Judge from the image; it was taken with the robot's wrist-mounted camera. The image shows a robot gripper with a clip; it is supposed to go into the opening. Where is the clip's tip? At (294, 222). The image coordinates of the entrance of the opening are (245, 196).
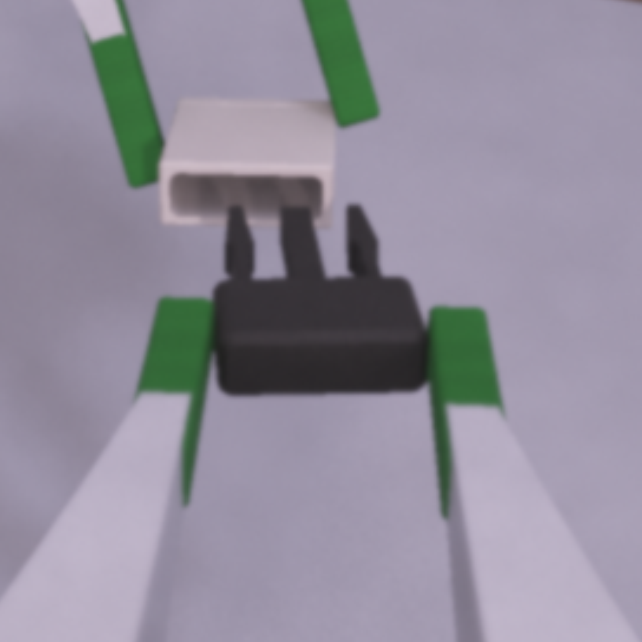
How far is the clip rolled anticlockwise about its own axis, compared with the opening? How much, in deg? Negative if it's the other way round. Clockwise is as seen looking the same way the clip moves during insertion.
0

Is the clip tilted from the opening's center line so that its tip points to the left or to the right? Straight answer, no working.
left

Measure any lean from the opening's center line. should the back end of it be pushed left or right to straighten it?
left

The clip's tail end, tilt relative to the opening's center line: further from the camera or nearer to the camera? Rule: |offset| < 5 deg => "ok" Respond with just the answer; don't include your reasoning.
ok

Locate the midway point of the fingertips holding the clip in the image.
(319, 330)

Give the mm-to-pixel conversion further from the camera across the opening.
7.0

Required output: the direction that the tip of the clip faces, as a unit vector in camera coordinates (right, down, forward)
[-0.01, -0.43, 0.90]

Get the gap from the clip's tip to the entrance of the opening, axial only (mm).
6.5 mm

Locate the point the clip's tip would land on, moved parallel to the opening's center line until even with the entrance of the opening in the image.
(295, 202)
